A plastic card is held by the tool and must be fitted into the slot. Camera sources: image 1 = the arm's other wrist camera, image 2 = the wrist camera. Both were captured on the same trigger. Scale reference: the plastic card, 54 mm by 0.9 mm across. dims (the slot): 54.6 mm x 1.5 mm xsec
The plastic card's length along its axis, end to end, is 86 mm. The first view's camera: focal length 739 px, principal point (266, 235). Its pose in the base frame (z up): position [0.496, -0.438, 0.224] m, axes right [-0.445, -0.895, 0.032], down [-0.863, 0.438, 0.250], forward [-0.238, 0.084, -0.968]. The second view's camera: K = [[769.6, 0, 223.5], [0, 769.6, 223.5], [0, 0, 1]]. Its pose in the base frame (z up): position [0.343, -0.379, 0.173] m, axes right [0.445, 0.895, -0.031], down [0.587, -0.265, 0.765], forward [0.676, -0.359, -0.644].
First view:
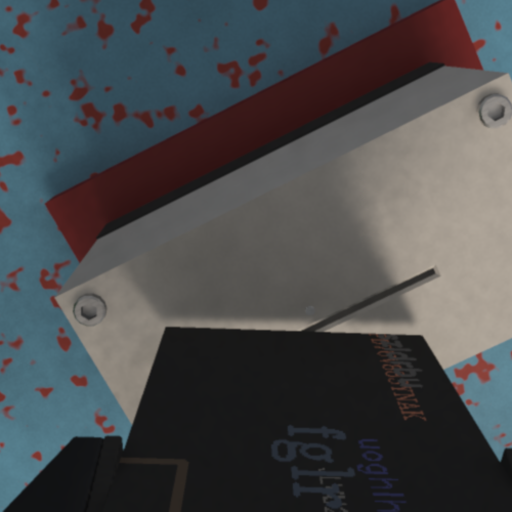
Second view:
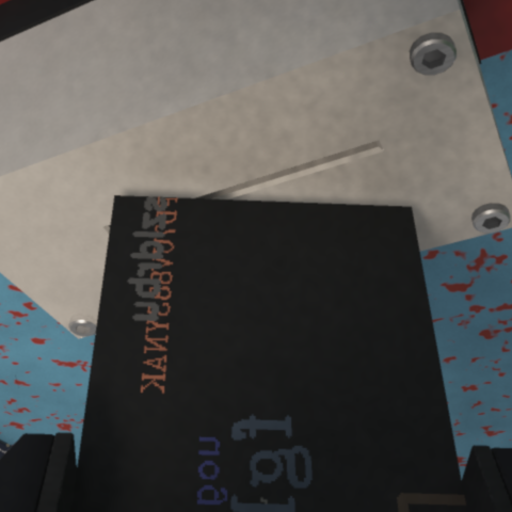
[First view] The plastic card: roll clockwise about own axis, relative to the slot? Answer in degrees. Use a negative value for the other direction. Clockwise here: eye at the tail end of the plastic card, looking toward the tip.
29
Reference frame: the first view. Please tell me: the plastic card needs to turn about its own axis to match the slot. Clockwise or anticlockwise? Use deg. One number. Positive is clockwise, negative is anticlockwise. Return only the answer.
-29
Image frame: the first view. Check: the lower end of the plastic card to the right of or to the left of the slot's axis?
left
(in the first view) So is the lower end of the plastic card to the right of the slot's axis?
no
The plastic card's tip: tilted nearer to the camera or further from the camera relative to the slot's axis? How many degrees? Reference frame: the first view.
further, 1°
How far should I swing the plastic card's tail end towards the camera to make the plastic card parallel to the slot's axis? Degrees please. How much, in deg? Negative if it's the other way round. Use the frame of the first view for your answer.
-1
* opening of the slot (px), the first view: (318, 327)
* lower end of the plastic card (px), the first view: (294, 332)
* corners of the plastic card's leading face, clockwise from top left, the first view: (172, 326), (415, 334), (415, 338), (172, 330)
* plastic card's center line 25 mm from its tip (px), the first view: (301, 382)
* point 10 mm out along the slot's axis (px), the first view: (323, 345)
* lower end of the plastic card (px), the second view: (263, 201)
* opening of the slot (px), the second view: (234, 191)
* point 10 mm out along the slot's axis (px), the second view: (233, 233)
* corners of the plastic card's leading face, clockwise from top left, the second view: (122, 194), (404, 205), (403, 208), (122, 198)
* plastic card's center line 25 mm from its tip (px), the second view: (266, 319)
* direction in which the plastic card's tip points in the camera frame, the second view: [0.01, -0.78, 0.63]
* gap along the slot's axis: 2.5 mm
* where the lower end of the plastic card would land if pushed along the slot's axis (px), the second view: (263, 191)
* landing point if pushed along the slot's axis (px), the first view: (293, 328)
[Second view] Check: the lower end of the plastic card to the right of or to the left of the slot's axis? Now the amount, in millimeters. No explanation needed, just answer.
right, 5.4 mm
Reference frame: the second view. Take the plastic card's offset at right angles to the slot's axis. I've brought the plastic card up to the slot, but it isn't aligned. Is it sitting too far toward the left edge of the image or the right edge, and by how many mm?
The right edge, 5.4 mm
